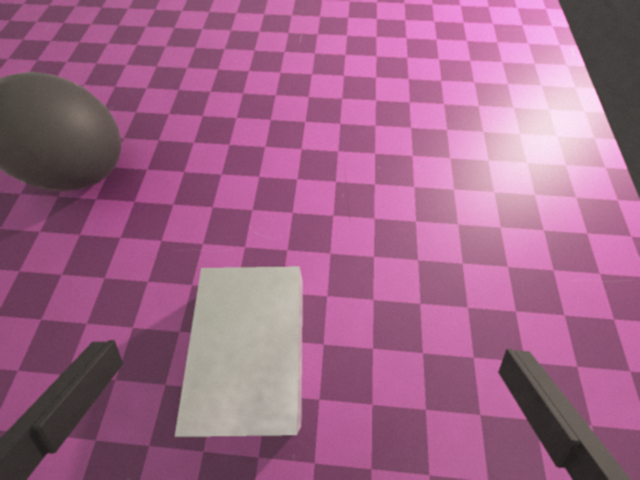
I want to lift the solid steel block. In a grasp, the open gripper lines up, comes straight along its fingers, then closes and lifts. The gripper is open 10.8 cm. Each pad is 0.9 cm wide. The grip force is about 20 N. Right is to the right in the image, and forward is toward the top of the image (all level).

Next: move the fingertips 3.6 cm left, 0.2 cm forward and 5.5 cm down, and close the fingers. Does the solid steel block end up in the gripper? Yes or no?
No
